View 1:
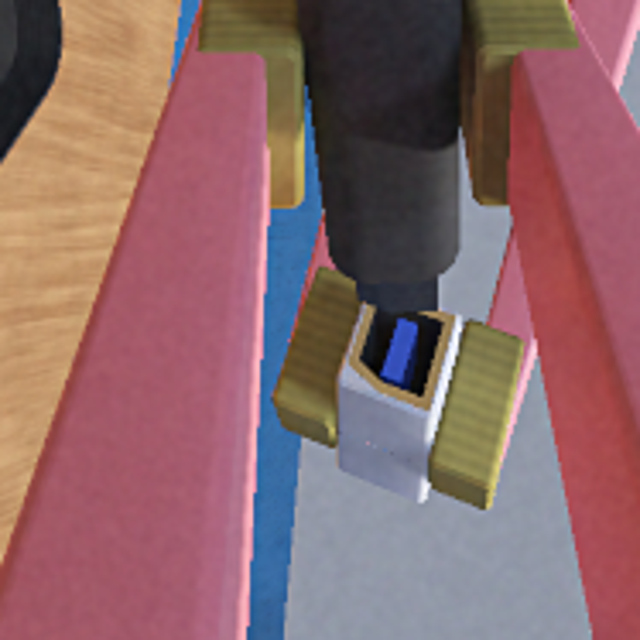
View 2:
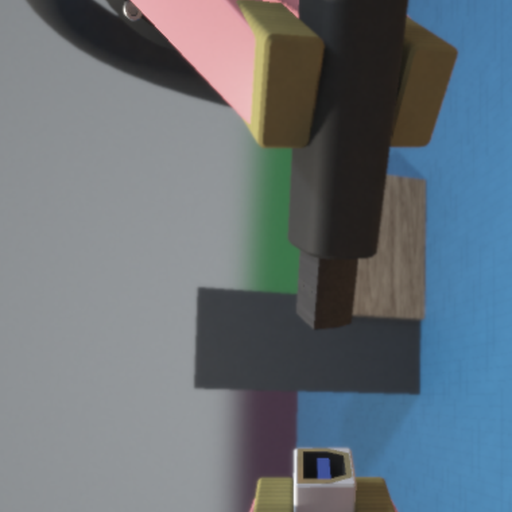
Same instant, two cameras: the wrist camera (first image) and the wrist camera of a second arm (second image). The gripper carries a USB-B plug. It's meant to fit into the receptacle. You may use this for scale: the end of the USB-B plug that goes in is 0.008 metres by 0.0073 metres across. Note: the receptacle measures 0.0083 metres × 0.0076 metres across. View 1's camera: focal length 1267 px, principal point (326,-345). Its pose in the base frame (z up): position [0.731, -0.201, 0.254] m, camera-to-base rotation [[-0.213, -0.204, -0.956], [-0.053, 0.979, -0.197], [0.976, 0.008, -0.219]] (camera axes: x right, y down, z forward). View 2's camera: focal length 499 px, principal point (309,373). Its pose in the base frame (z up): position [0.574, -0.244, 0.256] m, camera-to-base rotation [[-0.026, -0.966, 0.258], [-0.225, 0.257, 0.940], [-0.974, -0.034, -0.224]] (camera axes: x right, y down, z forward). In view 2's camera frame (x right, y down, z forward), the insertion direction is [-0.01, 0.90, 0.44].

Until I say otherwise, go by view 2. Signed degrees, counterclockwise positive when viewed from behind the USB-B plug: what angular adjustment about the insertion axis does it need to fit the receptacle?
-20.8
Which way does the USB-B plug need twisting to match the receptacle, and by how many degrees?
Clockwise, 20.8°
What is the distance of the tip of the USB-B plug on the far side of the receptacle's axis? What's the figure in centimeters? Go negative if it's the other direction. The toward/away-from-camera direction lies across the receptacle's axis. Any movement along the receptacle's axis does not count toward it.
0.47
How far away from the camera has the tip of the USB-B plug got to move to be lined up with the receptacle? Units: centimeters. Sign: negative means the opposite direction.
-0.47
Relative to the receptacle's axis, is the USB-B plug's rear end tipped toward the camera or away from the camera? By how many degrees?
away, 0.6 degrees
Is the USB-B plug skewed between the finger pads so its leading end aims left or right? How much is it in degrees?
left, 3.4 degrees
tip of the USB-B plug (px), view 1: (395,270)
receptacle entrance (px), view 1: (400,346)
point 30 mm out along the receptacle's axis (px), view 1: (409,203)
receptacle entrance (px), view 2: (324,465)
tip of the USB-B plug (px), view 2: (324,320)
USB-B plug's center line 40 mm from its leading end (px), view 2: (348,37)
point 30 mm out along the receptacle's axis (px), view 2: (327,308)
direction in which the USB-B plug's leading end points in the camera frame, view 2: [-0.07, 0.90, 0.43]
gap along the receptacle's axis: 2.63 cm
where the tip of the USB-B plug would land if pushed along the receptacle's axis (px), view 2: (321,450)
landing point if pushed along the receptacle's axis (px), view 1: (389,390)
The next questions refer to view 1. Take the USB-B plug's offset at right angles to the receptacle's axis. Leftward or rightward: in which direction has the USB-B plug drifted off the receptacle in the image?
Leftward
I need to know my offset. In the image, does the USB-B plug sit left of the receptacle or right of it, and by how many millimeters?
Left of it, 0.9 mm
